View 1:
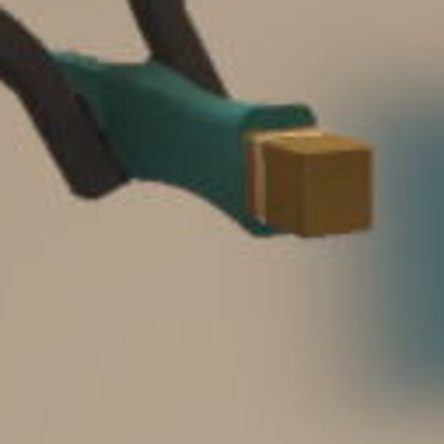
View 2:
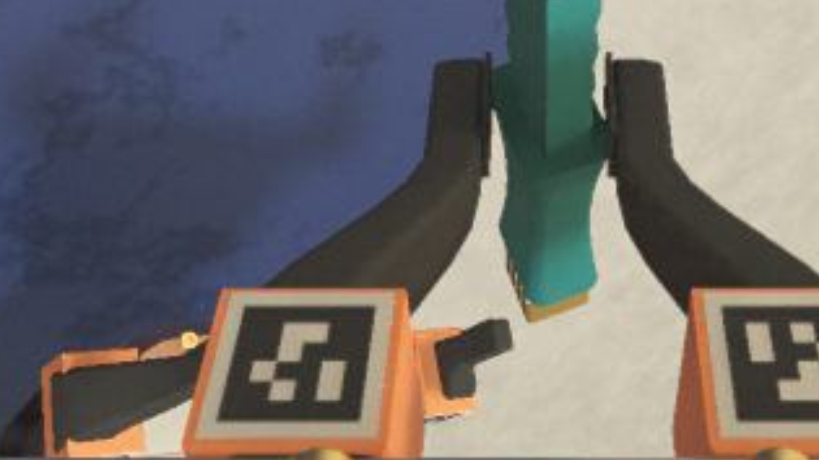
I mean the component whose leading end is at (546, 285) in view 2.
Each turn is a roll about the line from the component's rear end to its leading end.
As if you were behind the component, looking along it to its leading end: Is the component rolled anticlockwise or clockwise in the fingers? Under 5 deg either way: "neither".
anticlockwise
